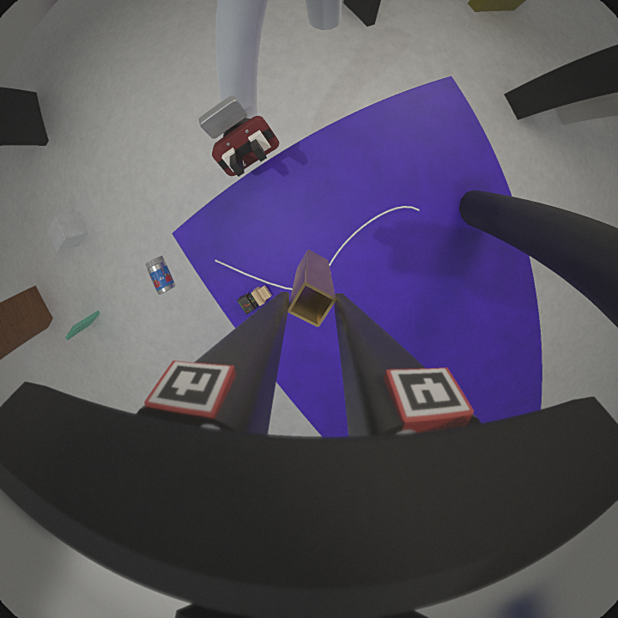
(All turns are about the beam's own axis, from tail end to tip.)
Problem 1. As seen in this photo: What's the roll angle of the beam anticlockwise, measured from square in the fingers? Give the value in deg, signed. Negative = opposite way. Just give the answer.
-28
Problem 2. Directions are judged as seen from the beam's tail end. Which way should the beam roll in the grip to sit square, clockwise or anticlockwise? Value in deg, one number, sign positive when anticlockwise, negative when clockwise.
28
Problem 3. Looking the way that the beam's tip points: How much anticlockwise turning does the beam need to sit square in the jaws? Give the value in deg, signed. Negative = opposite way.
28
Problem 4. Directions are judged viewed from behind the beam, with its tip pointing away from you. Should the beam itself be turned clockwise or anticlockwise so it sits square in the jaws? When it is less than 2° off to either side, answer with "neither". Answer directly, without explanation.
anticlockwise
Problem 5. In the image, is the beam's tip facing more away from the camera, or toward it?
away
